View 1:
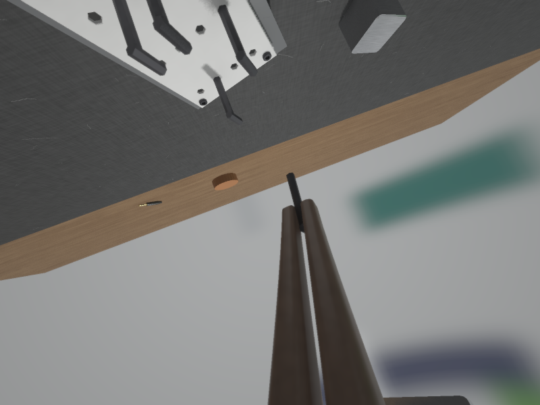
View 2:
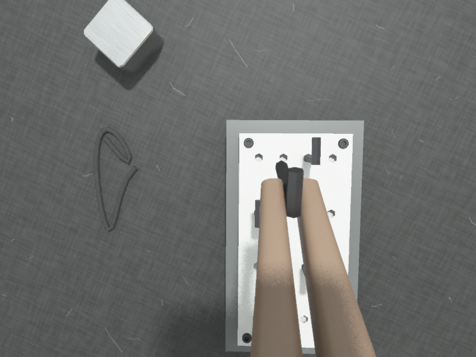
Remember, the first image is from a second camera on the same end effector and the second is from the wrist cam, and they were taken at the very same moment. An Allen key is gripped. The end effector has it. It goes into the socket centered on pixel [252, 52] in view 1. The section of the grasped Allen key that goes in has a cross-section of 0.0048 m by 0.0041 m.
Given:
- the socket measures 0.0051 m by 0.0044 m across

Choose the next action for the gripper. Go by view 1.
Swing the Allen key's tail end 6 degrees right and 17 degrees farther from the camera, pivoting on its tip. Move the Allen key 7.0 mm right and 1.2 mm closer to the camera. Then guide it straight in.
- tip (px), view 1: (290, 174)
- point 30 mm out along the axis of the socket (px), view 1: (270, 95)
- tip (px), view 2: (281, 165)
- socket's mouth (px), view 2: (258, 157)
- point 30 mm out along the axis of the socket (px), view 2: (259, 159)
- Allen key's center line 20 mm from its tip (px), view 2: (287, 188)
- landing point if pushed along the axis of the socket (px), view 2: (271, 158)
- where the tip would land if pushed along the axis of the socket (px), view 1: (243, 59)
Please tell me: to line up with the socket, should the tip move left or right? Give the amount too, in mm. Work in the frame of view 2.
7.2 mm left
